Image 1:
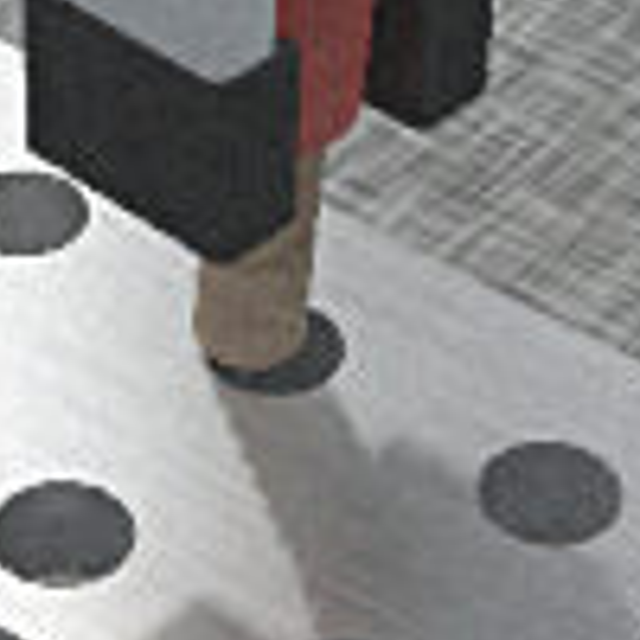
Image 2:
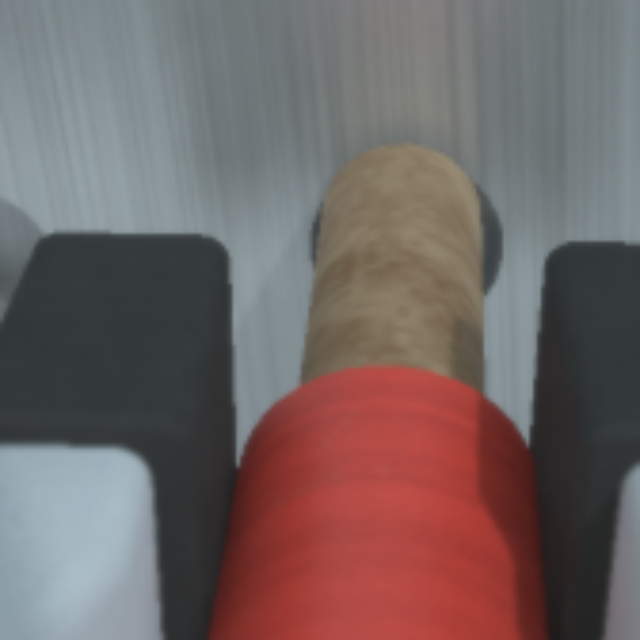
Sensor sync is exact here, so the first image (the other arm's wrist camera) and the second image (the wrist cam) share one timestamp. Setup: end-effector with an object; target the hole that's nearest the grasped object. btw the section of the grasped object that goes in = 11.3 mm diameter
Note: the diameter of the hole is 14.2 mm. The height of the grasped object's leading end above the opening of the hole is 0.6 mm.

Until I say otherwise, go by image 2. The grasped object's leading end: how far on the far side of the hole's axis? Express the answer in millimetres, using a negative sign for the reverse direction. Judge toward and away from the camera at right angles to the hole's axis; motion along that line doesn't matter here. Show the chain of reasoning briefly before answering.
Image 2: tip at [401, 212], hole at [406, 248]
Image 1: tip at [248, 330], hole at [274, 347]
Let g be the gap along the axis, d the offset away from image 2's camera, and s the offset to the right in image 2
s ≈ -0.4 mm
In image 2 it looks -2.5 mm out along the axis: 0.43 g + 0.9 d = -2.5
In image 1 it looks 1.6 mm out along the axis: 0.73 g - 0.44 d + 0.52 s = 1.6
Solving: g = 0.6 mm, d = -3.1 mm
=> -3.1
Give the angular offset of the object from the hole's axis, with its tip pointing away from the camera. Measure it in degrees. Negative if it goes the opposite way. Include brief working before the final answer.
If it were straight, the object would be seen about 24° from end-on
It's seen about 29° from end-on
Its tail end leans 29 - 24 = 5° farther from the camera, so its tip points closer to the camera
=> -5
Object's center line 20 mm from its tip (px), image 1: [262, 185]
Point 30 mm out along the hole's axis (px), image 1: [282, 111]
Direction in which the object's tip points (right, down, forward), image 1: [-0.07, 0.78, 0.63]
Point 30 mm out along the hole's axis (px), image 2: [402, 480]
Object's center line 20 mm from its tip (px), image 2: [393, 372]
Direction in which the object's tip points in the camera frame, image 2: [0.05, -0.60, 0.79]
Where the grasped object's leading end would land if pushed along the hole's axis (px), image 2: [401, 209]
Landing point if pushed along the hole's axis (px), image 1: [248, 334]
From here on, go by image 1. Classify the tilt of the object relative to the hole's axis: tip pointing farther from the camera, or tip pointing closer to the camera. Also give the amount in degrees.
4° farther
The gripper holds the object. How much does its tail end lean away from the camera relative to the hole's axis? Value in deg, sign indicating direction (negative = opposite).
-4
